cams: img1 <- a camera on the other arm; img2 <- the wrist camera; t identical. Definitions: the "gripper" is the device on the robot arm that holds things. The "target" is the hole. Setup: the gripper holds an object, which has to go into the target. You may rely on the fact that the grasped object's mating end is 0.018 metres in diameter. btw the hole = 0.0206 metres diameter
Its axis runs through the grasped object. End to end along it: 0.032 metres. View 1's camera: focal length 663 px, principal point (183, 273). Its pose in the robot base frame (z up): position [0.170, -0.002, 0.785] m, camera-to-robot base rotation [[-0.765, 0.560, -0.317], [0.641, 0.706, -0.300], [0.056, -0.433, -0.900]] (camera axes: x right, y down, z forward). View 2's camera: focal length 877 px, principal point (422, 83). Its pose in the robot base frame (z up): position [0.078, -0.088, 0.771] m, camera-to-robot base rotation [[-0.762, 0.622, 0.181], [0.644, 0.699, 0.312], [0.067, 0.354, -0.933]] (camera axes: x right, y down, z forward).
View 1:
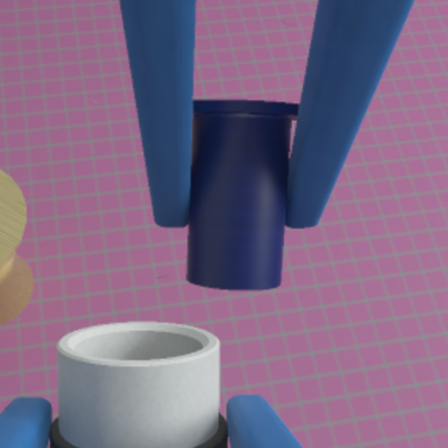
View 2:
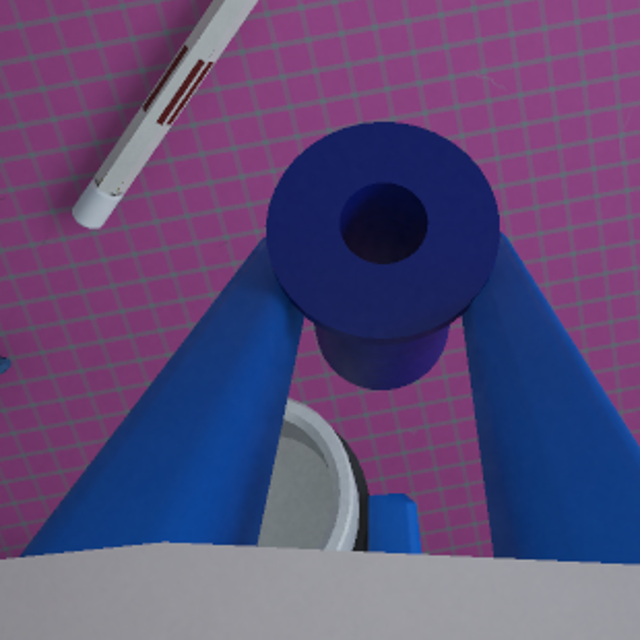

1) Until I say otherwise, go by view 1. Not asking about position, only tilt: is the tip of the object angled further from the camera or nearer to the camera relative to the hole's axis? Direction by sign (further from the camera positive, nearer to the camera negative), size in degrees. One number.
1
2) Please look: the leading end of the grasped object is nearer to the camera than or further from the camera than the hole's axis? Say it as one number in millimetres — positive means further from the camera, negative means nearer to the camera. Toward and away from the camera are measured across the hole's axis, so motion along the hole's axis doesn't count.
21
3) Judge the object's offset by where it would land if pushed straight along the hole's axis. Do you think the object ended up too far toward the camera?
No
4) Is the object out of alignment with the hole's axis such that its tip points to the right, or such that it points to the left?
Left
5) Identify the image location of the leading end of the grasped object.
(233, 280)
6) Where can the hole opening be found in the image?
(138, 340)
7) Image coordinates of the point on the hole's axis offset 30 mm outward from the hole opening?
(137, 149)
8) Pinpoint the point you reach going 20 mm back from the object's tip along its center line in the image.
(238, 174)
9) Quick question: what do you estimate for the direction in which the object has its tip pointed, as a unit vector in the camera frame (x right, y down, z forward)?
[-0.04, 0.98, 0.18]
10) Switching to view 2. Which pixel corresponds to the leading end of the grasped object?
(382, 321)
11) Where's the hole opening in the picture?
(251, 497)
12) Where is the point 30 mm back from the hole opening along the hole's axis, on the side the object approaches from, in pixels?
(204, 444)
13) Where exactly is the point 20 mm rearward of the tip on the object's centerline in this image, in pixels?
(383, 266)
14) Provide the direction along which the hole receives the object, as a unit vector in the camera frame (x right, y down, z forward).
[-0.01, 0.56, 0.83]
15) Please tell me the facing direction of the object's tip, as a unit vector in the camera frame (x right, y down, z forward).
[-0.04, 0.55, 0.84]
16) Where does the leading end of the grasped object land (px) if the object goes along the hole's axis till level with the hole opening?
(383, 336)
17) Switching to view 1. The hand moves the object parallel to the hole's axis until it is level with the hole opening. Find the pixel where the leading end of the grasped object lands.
(232, 312)
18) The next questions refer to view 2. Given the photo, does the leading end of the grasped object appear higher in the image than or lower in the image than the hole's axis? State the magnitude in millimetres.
21 mm higher
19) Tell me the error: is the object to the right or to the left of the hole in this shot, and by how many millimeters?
To the right, 16 millimeters
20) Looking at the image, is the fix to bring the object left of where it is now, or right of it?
The fix is to bring it left.
